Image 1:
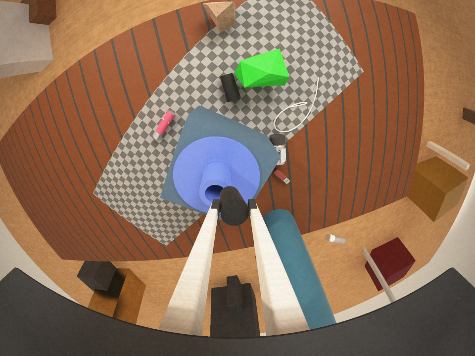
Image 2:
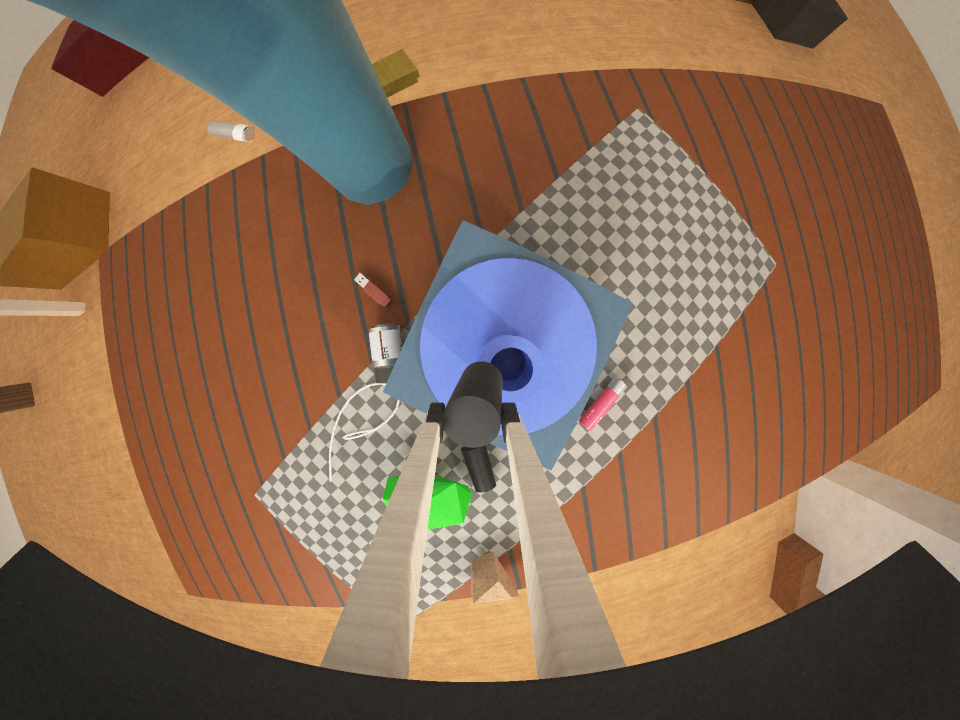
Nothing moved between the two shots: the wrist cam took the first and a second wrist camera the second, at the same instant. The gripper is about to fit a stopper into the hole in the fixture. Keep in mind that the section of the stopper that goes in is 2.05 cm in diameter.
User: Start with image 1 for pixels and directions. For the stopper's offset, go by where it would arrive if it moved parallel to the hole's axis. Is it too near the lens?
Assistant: Yes
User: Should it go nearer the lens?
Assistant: No
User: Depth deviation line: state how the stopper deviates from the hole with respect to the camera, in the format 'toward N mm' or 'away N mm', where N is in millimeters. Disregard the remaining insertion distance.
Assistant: toward 4.8 mm
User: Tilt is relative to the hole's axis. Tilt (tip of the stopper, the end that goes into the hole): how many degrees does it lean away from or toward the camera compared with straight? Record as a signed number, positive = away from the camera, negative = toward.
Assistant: 15°
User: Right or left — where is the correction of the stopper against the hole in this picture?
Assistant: Left
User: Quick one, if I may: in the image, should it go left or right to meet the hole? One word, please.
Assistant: left
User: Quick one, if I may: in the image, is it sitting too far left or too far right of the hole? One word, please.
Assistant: right
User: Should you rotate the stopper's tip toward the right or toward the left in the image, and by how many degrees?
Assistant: Toward the right, 4°
